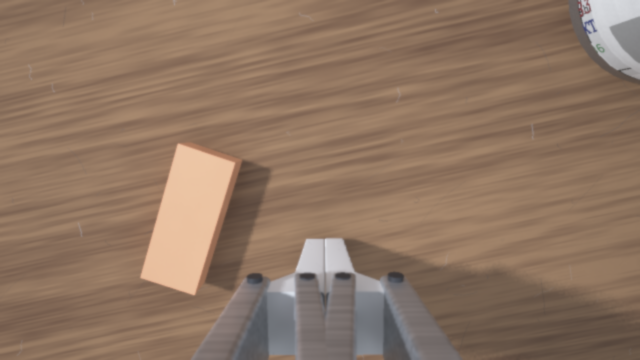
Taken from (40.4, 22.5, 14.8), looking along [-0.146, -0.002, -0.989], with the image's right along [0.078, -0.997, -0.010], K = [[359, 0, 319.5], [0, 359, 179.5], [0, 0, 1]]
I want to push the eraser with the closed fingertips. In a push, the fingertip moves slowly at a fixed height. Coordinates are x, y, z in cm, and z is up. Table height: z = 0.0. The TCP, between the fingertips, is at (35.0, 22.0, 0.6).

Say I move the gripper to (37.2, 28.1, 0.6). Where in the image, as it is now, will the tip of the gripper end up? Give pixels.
(180, 197)

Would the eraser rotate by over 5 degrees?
Yes.

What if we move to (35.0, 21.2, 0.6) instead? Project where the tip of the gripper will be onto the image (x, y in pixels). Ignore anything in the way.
(343, 262)

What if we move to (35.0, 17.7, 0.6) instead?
(427, 269)

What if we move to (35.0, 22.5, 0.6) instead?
(312, 260)

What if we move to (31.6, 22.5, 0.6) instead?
(307, 335)
